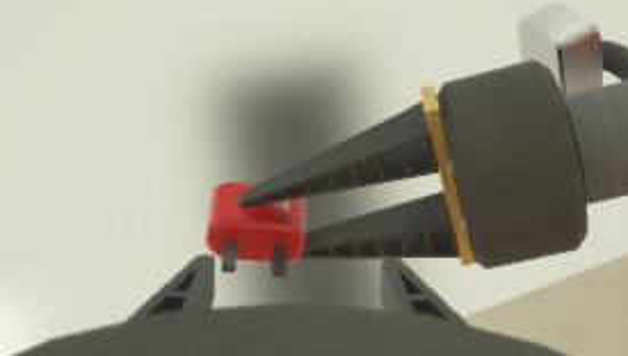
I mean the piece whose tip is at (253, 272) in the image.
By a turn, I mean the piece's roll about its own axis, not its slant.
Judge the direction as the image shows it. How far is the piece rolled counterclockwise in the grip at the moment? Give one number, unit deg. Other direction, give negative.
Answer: -24

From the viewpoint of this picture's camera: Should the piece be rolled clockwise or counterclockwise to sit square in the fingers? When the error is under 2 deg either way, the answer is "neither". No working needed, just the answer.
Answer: Counterclockwise

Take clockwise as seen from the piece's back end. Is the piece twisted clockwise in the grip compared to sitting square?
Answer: No

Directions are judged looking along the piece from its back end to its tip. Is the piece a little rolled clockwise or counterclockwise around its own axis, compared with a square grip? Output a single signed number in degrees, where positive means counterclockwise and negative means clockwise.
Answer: 24
